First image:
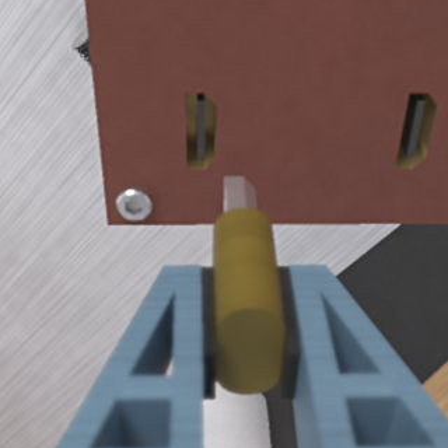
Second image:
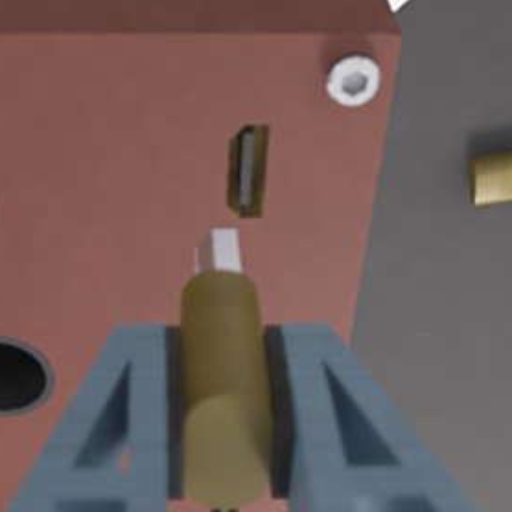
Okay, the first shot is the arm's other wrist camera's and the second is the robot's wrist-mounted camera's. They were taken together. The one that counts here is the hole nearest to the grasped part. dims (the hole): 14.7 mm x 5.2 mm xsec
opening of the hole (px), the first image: (201, 132)
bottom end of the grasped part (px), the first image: (238, 213)
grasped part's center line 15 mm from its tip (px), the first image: (243, 278)
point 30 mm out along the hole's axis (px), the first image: (202, 232)
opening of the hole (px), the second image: (246, 173)
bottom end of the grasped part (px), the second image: (214, 278)
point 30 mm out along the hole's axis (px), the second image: (264, 314)
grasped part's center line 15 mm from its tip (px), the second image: (220, 359)
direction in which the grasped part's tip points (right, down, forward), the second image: [-0.02, -0.69, 0.73]
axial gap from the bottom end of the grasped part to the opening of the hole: 24 mm
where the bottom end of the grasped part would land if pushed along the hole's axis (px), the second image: (206, 168)
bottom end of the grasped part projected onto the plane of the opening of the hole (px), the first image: (232, 136)

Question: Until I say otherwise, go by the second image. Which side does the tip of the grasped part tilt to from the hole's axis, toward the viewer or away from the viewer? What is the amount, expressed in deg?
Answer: away, 2 degrees

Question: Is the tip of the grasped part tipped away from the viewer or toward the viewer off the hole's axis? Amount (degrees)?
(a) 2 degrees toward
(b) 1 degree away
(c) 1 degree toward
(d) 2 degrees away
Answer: d

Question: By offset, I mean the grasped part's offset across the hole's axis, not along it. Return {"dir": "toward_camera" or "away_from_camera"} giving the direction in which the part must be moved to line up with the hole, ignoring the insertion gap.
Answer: {"dir": "away_from_camera"}

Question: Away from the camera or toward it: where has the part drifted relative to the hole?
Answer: Toward it
